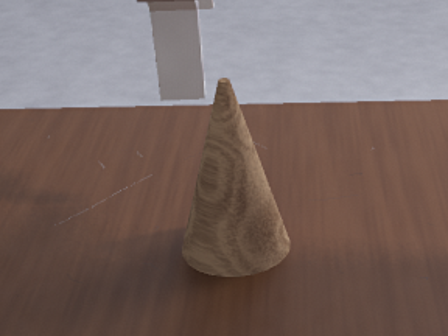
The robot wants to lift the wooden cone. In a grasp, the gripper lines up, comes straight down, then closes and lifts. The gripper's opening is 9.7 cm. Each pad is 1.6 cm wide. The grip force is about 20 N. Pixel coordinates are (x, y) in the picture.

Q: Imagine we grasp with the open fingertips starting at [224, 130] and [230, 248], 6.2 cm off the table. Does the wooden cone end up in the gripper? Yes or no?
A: No
